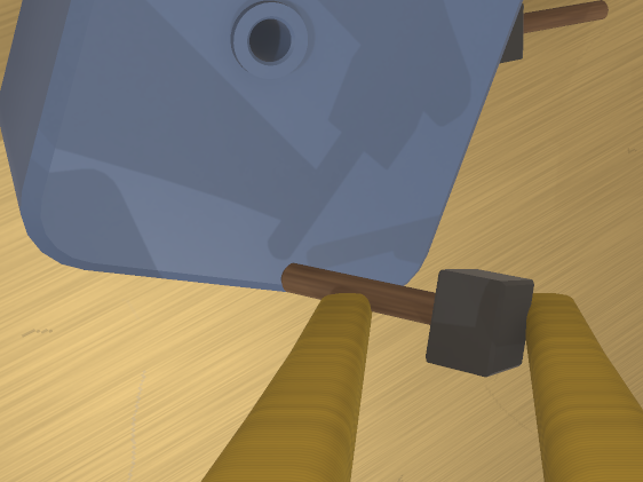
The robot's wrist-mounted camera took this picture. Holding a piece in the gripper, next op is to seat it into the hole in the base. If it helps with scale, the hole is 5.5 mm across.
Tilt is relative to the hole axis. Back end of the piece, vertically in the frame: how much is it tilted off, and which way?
3.1°, up

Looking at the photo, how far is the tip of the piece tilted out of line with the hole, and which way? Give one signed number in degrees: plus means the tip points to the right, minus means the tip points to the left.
-33.2°

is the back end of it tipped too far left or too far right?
right

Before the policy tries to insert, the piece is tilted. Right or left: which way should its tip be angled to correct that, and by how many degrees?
Right, 33.2 degrees

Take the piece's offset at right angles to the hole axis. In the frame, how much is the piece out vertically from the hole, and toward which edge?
32.7 mm, toward the bottom edge

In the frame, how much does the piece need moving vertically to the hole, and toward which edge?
32.7 mm, toward the top edge
